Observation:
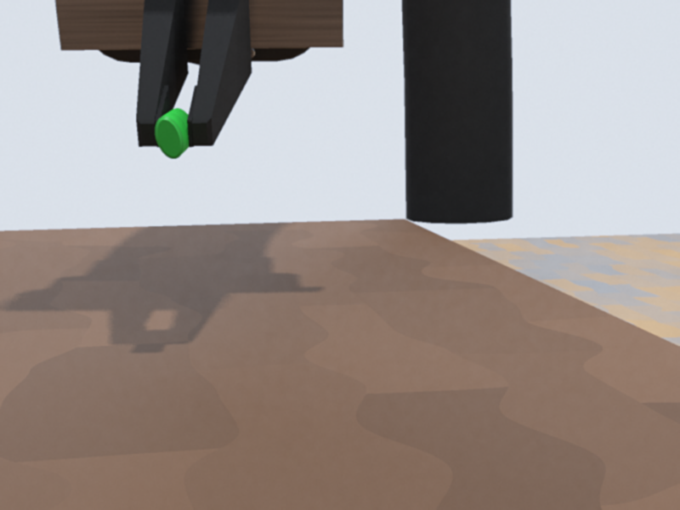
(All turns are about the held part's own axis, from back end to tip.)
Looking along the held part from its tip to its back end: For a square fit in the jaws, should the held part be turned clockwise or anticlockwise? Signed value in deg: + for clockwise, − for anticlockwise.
16

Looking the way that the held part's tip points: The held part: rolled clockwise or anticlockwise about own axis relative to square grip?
Clockwise

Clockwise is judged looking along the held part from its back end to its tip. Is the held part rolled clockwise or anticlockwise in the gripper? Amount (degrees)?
Clockwise, 16°

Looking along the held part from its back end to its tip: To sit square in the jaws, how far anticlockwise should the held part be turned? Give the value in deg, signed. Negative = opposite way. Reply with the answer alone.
16
